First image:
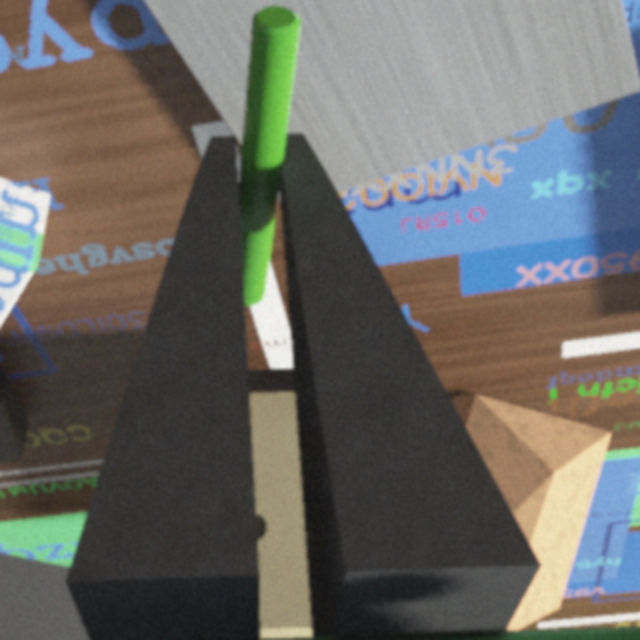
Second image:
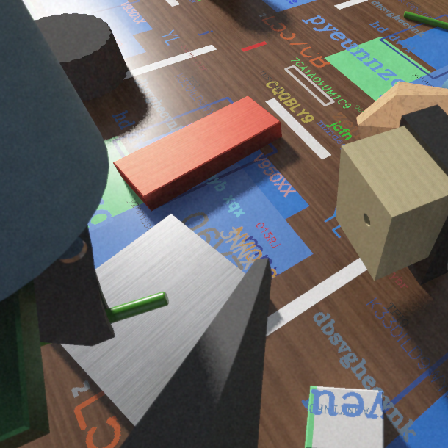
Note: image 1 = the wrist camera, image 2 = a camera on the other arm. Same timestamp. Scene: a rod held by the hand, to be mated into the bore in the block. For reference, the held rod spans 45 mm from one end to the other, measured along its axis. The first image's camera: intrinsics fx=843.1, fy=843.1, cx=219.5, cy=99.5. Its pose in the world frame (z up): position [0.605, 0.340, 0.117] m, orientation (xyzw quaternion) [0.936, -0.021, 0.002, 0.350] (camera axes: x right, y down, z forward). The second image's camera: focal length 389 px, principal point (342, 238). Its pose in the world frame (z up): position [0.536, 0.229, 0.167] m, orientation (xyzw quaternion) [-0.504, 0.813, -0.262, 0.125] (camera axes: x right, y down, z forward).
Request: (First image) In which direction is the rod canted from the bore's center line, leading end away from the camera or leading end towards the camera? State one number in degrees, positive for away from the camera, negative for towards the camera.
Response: -0.3
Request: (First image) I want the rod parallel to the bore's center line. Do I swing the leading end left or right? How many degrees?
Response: right, 4.6 deg
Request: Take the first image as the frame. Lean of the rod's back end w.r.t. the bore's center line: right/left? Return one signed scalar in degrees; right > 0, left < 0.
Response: +4.6
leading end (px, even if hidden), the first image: (247, 293)
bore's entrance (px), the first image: (253, 526)
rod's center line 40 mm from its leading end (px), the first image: (272, 53)
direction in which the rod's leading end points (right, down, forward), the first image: [-0.04, 0.76, 0.65]
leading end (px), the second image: (166, 297)
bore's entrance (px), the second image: (366, 219)
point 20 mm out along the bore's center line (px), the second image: (318, 238)
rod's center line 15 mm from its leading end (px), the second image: (116, 314)
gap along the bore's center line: 73.4 mm
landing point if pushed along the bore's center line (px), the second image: (366, 219)
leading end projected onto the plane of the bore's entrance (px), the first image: (253, 527)
